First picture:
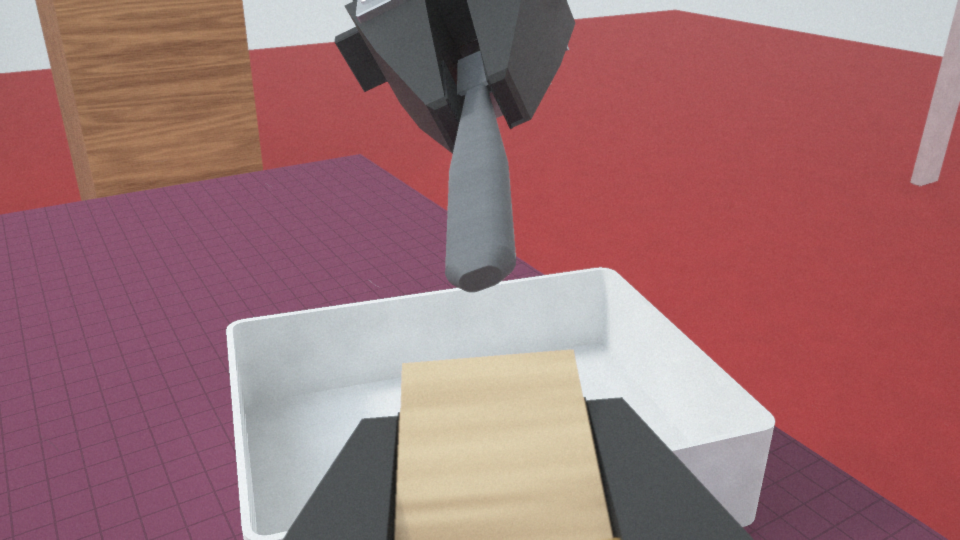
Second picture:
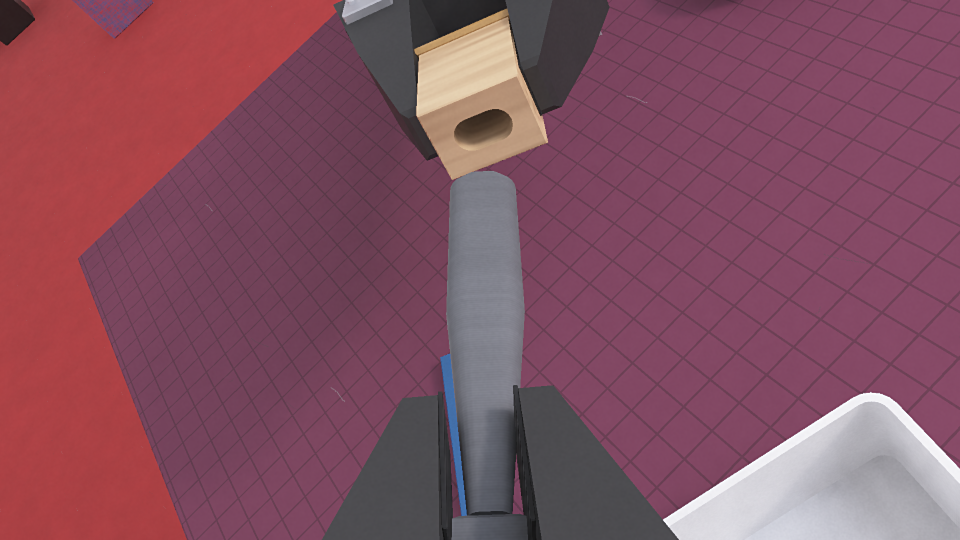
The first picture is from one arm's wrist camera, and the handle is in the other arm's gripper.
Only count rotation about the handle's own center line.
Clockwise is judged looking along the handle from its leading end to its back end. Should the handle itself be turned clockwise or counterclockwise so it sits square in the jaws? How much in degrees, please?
counterclockwise, 0.1 deg

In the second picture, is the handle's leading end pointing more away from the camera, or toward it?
away
